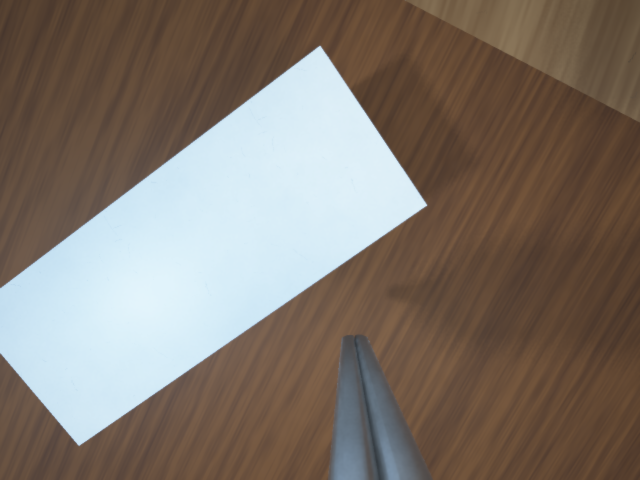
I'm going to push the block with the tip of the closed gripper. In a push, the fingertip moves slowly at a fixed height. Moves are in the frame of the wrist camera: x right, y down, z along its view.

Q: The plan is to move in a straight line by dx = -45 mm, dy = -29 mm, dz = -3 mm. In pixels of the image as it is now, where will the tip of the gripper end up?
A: [230, 260]

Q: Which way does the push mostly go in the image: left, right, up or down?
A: left

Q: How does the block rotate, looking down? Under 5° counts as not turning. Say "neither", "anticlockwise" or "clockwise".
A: neither

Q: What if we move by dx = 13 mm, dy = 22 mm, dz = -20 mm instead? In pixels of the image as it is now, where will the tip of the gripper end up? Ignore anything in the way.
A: [403, 430]
